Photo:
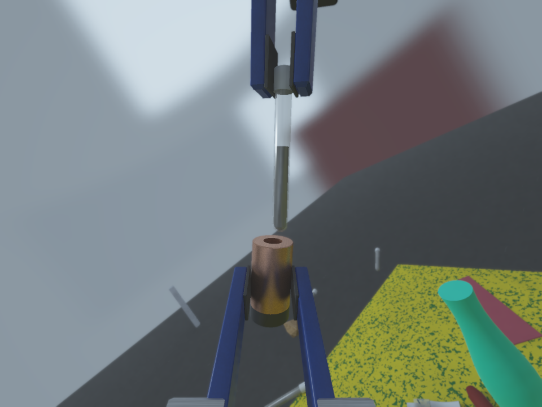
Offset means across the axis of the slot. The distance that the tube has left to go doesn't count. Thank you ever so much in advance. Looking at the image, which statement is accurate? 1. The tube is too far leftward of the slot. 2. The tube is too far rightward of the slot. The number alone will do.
2

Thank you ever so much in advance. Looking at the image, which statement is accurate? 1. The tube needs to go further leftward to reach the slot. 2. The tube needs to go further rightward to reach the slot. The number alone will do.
1
